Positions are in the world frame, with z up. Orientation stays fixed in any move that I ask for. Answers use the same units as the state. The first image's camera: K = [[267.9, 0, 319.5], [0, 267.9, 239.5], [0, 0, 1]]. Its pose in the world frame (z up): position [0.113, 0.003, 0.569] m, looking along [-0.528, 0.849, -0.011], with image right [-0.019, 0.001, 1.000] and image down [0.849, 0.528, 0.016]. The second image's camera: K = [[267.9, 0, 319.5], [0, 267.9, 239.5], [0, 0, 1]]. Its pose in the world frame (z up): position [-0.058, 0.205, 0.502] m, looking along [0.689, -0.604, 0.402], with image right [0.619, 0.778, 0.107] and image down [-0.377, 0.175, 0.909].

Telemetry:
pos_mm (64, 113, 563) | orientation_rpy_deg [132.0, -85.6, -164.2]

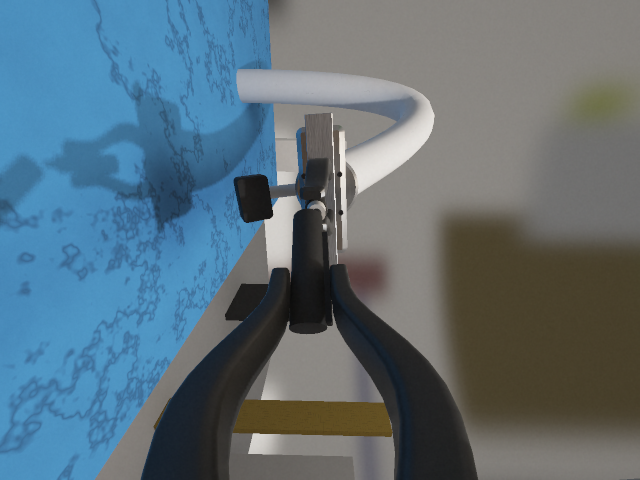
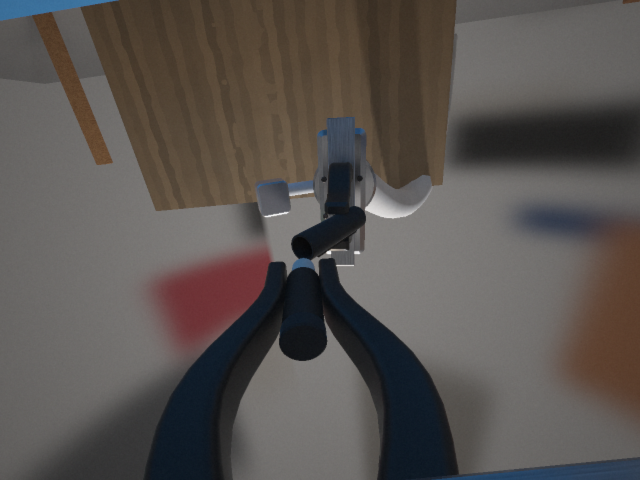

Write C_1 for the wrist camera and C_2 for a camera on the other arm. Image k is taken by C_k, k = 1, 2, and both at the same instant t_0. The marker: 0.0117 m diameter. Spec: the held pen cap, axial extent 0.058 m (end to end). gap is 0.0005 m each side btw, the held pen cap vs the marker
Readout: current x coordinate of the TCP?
64 mm

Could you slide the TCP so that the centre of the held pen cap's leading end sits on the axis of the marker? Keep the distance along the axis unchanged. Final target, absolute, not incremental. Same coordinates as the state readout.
(64, 113, 568)
